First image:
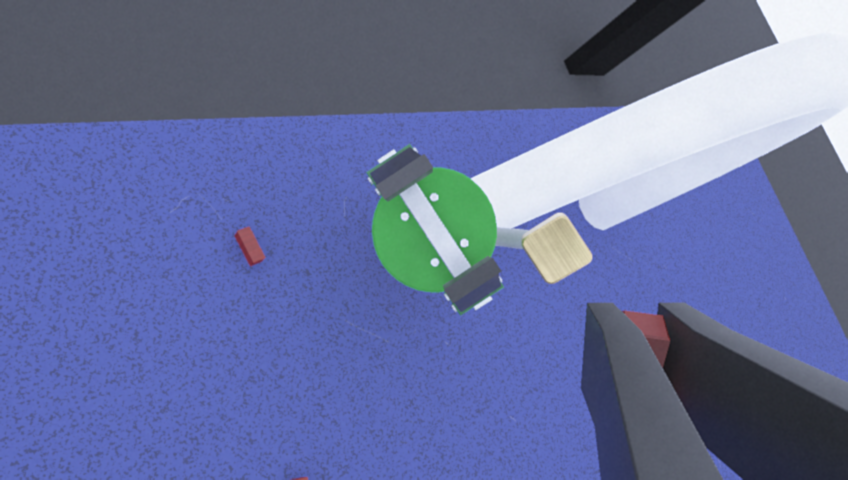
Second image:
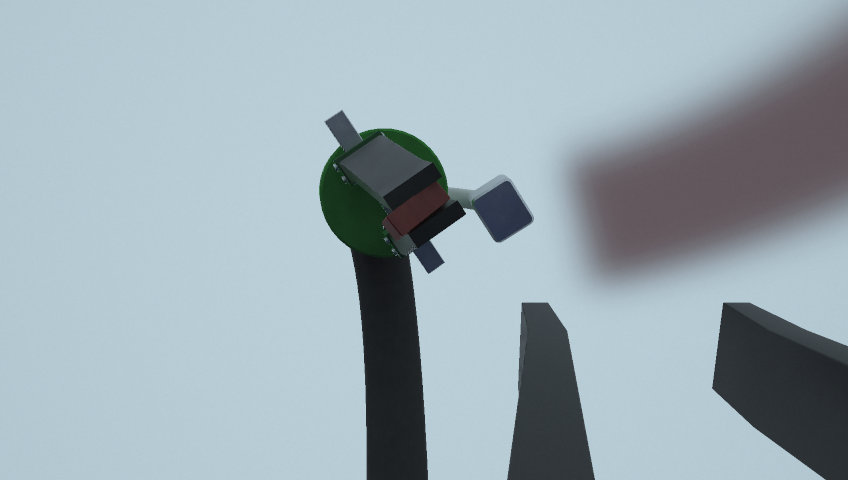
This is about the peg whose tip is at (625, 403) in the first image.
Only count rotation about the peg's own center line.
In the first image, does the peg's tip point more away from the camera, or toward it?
Away
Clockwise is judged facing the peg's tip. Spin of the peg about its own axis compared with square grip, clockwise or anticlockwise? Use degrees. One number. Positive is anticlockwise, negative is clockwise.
14
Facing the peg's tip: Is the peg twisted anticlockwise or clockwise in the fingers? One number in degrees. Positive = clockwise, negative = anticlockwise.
-14
